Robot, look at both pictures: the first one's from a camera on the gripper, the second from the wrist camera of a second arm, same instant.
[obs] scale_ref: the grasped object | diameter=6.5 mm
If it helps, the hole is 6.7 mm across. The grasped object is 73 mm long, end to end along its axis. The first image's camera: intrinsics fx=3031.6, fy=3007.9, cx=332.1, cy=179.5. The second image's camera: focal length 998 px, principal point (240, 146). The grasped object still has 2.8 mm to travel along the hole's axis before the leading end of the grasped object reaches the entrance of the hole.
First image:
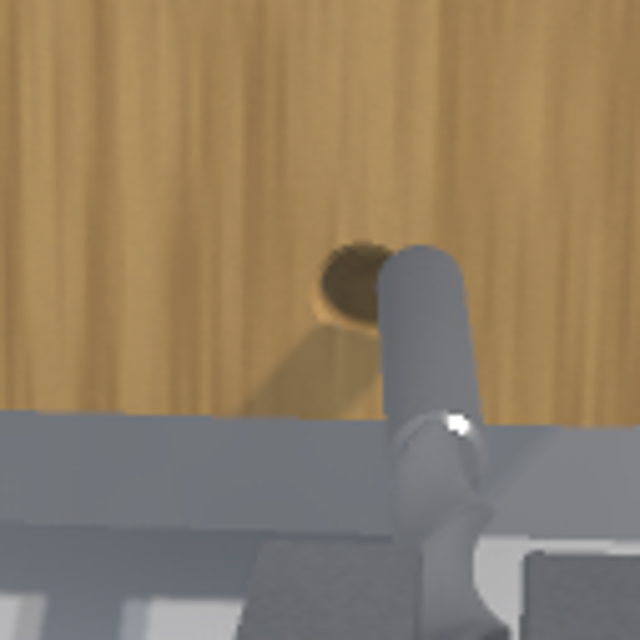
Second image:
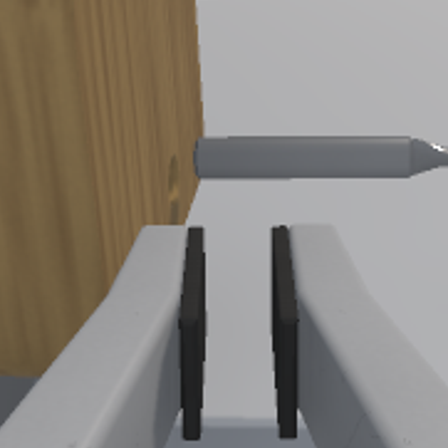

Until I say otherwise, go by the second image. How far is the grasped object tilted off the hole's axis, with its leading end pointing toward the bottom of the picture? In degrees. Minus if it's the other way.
+1
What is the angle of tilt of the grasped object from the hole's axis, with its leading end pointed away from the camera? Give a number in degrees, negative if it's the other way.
-2
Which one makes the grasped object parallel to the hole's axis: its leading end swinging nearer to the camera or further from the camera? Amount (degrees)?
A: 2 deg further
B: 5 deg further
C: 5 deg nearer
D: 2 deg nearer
A
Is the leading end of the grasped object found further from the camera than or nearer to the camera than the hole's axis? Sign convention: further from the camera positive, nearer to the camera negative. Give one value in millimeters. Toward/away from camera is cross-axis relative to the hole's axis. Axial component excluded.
+2.9
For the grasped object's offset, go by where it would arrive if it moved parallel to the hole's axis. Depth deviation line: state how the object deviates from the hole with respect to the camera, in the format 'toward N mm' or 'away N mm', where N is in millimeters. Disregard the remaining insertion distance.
away 2.9 mm
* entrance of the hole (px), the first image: (363, 293)
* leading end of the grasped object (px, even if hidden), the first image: (419, 283)
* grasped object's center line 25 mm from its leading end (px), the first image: (433, 414)
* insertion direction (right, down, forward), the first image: [0.04, -0.32, 0.95]
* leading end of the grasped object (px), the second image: (195, 157)
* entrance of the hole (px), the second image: (173, 181)
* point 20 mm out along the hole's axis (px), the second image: (306, 183)
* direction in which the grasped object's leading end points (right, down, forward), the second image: [-1.00, 0.01, 0.09]
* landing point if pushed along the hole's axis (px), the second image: (178, 157)
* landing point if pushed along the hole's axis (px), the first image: (420, 270)
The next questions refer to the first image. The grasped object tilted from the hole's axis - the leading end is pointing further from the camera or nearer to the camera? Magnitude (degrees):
0 deg
